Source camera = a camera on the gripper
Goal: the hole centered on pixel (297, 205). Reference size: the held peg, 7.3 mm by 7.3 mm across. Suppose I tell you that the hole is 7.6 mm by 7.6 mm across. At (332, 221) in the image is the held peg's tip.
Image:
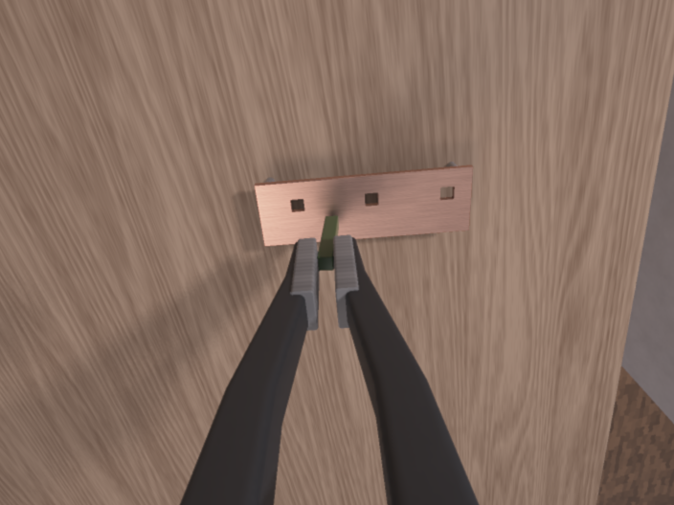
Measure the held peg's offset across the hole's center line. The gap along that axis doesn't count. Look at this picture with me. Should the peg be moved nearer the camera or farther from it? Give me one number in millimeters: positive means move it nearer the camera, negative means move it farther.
+7 mm

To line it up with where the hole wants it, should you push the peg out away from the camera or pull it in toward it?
Pull in

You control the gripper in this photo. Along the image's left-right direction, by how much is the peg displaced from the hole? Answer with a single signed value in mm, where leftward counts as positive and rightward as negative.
-20 mm

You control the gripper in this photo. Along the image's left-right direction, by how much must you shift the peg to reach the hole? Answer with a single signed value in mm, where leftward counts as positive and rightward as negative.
+20 mm

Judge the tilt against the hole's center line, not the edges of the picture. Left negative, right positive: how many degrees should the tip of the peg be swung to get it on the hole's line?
-4.8°

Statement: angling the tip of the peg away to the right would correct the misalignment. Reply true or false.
false

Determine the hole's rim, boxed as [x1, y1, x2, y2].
[289, 198, 305, 212]

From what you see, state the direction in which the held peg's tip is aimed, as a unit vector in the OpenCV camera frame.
[0.10, -0.42, 0.90]

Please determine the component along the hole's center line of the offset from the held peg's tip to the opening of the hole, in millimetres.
3

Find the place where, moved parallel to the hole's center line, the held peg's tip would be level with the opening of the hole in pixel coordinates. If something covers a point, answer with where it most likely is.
(332, 219)

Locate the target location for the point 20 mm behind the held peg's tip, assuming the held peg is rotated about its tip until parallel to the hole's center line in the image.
(332, 238)

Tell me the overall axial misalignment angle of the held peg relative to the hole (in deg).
4.8
